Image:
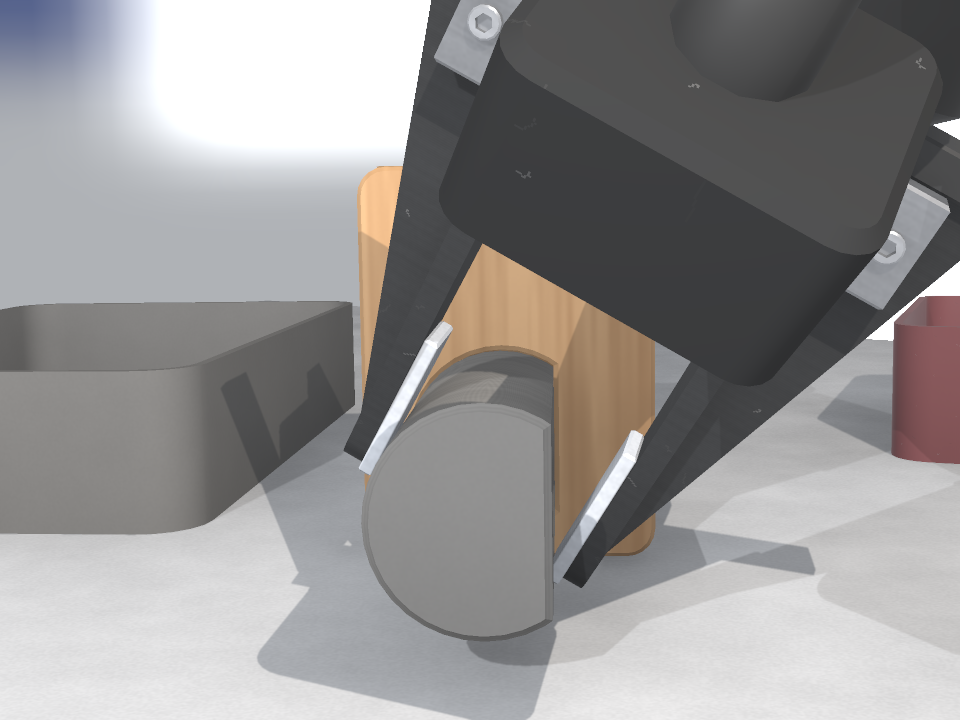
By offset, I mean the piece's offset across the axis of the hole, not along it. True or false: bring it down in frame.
True
